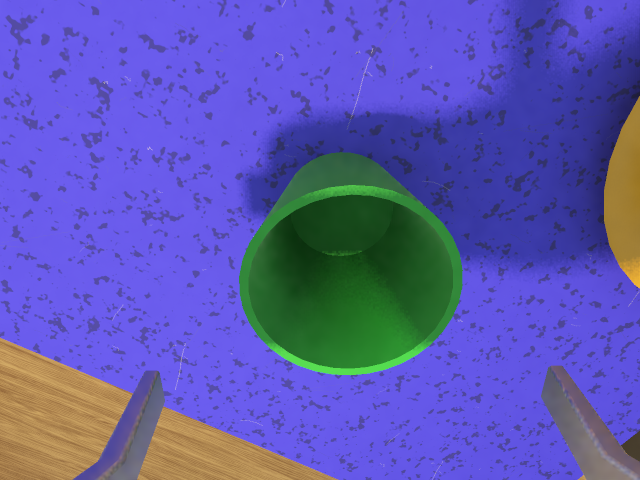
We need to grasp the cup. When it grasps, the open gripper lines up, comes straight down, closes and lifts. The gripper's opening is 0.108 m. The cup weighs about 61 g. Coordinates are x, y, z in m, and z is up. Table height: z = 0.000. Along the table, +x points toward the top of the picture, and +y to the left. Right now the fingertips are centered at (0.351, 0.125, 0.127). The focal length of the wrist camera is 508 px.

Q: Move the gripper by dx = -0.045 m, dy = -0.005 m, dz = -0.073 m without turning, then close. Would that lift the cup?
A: No.

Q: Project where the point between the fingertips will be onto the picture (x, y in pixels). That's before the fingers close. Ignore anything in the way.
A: (349, 346)

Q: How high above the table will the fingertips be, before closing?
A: 0.054 m
